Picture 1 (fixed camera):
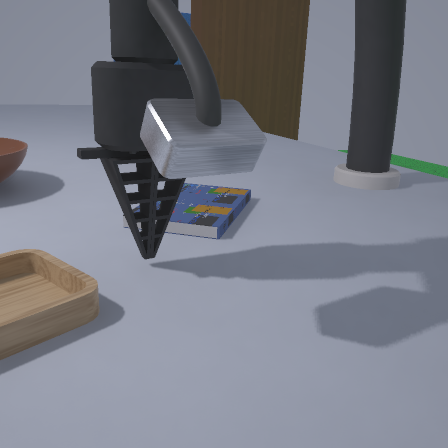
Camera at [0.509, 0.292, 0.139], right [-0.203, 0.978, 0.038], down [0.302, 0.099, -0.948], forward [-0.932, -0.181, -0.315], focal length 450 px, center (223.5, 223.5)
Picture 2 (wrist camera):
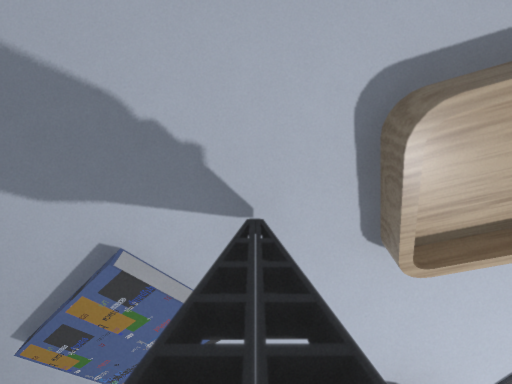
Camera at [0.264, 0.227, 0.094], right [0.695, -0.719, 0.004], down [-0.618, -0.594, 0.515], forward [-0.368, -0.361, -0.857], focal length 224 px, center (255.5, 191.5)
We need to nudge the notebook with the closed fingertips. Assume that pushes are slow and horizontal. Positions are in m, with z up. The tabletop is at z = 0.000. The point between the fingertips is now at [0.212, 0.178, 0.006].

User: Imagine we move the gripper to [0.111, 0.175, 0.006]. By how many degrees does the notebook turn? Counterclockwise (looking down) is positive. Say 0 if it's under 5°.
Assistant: 0
